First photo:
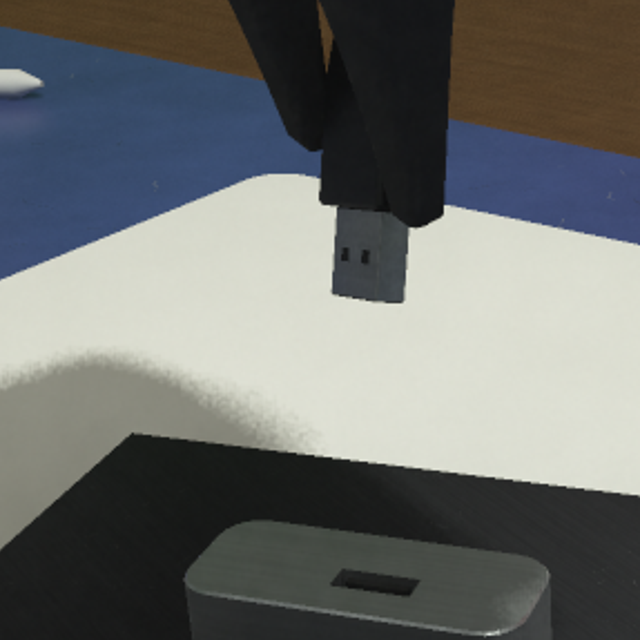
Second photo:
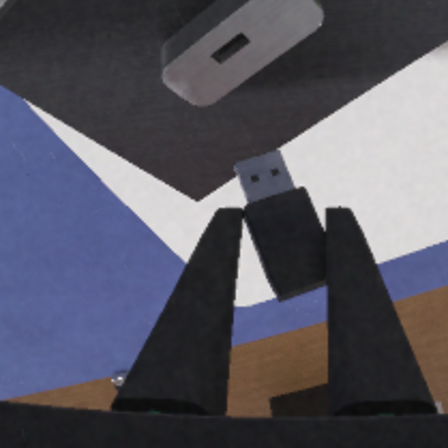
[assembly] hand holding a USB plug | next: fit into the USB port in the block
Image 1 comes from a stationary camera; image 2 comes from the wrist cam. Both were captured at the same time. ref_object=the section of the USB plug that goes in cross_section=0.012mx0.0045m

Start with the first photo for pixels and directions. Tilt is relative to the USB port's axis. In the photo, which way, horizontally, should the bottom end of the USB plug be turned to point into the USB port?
Right
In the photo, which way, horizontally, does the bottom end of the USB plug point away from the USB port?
Left
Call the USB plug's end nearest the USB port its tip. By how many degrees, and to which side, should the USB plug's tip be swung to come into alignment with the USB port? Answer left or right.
8 degrees, right
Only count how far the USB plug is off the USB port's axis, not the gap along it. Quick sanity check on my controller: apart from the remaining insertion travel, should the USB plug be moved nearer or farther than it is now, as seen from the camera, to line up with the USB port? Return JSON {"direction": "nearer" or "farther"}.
{"direction": "nearer"}
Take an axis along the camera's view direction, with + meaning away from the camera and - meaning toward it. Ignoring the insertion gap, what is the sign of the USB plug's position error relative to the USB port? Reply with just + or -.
+
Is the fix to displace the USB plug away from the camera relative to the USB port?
No
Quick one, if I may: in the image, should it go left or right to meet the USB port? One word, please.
left
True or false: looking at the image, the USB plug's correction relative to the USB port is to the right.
False
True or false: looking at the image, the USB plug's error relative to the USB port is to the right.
True
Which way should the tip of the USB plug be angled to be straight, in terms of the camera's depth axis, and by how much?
Away from the camera, 19°
